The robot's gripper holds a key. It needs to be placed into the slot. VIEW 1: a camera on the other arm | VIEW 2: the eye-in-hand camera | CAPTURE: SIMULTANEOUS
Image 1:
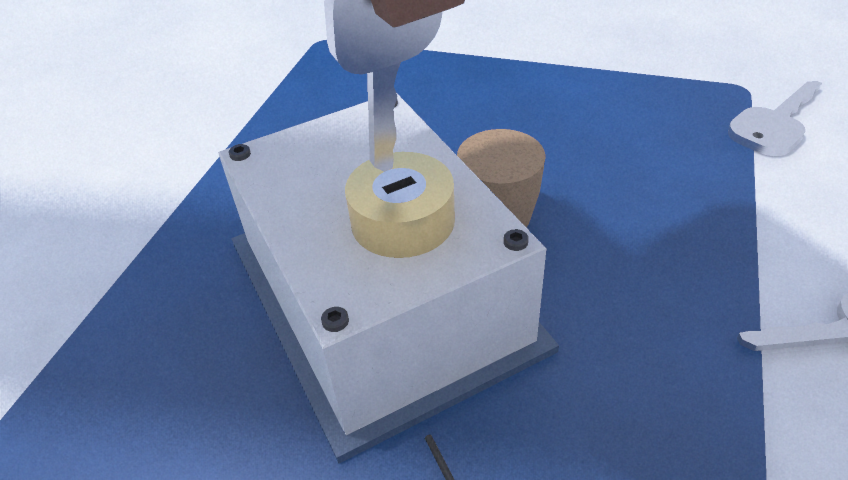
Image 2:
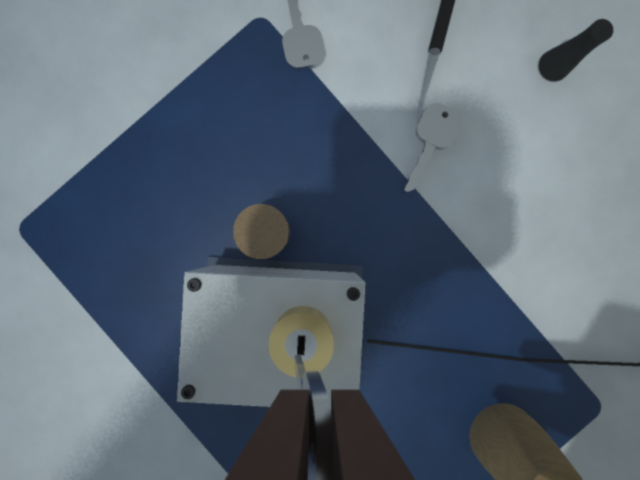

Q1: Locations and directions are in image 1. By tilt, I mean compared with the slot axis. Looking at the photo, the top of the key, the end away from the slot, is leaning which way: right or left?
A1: right

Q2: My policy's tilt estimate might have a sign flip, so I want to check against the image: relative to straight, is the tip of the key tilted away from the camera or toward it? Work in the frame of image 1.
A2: The tip is tilted away from the camera.

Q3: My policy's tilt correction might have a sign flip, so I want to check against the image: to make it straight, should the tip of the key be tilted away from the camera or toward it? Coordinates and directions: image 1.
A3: The tip should be tilted toward the camera.

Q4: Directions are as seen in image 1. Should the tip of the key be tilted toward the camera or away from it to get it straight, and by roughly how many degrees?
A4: Toward the camera, 9°

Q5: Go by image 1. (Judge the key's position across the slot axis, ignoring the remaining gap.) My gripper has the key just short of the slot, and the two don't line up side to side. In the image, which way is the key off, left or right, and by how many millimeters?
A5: Left, 3 mm
